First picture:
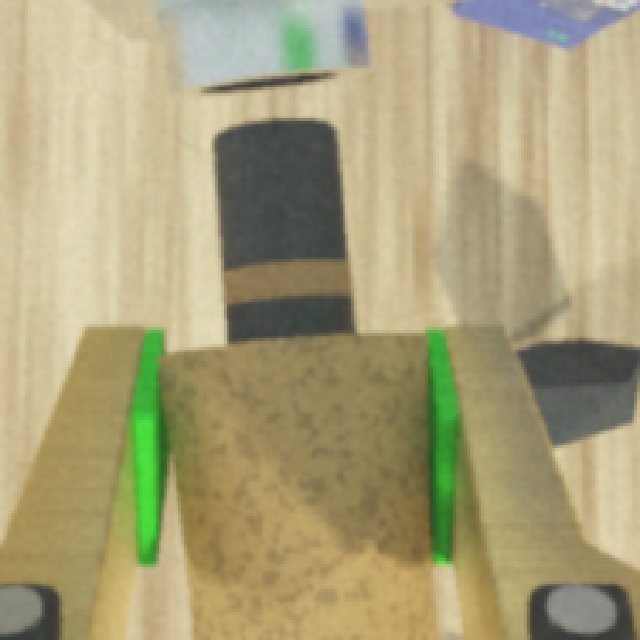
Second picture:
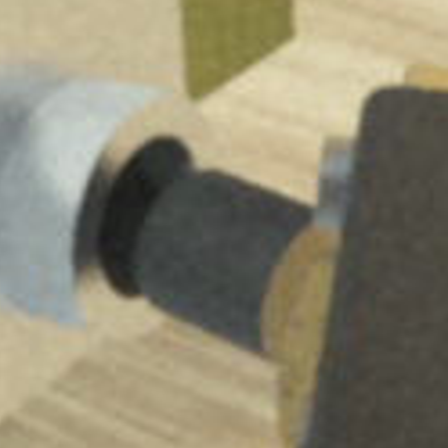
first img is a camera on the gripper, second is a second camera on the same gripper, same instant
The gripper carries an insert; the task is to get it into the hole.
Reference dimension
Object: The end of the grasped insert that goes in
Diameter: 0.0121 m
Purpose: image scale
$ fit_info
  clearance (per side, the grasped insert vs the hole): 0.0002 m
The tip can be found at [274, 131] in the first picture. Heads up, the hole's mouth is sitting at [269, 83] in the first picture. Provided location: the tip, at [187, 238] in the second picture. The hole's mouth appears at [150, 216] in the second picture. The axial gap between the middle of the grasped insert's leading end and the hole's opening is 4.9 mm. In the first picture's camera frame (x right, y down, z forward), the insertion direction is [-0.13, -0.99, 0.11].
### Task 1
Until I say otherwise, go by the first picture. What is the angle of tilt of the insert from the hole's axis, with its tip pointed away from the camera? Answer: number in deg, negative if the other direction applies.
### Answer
9

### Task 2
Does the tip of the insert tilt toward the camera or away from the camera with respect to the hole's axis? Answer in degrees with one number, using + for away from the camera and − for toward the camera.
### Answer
9

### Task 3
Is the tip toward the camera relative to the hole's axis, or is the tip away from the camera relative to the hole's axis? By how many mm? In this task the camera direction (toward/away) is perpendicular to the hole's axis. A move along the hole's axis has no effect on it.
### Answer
Toward, 1.8 mm

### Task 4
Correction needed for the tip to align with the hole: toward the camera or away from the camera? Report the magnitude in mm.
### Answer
Away, 1.8 mm

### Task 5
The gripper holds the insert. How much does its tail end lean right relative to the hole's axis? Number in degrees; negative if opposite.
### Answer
-2
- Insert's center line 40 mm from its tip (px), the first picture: [309, 569]
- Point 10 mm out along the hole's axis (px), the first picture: [282, 184]
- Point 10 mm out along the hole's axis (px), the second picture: [253, 241]
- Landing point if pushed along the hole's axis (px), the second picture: [137, 226]
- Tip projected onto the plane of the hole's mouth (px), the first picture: [268, 81]
